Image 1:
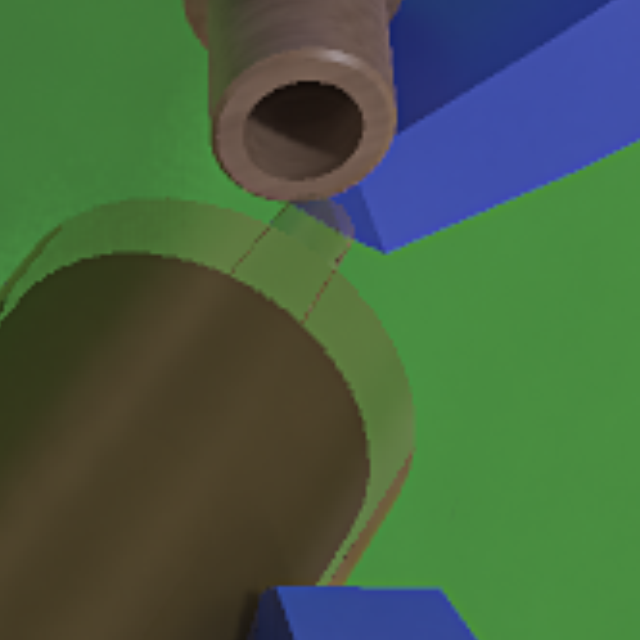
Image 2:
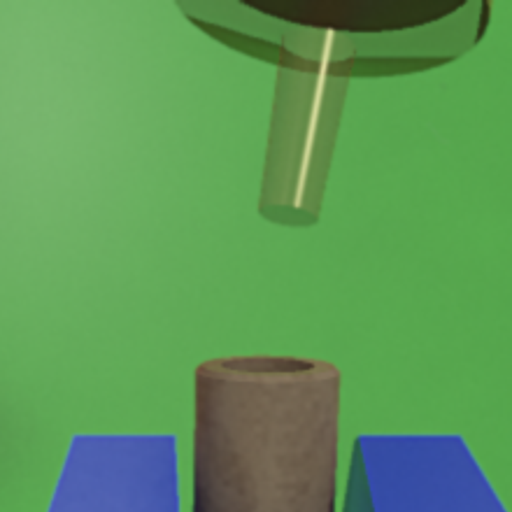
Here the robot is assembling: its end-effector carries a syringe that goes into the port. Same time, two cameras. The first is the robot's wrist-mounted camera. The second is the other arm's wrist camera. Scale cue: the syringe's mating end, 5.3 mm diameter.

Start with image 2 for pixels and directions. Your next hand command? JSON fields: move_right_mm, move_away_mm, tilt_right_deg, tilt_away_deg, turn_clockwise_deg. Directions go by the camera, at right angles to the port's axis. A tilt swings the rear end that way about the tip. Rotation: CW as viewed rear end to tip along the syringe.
{"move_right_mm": -1.1, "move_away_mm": 0.6, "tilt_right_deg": -8, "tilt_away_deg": -23, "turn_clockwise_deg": 0}
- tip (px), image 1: [316, 227]
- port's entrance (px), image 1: [302, 131]
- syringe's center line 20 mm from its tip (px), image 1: [166, 439]
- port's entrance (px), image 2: [267, 365]
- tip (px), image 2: [287, 215]
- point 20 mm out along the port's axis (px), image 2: [276, 75]
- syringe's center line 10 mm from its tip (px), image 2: [312, 80]
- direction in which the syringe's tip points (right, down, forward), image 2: [-0.18, 0.98, -0.09]
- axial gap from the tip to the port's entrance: 10.6 mm
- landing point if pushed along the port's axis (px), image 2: [282, 366]
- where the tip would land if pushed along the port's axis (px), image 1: [309, 113]
